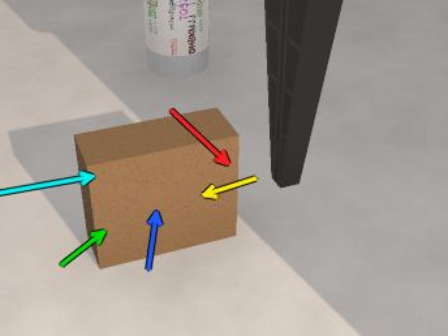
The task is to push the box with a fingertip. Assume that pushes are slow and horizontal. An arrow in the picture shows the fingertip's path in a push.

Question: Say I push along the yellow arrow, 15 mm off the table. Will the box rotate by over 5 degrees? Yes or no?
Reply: No
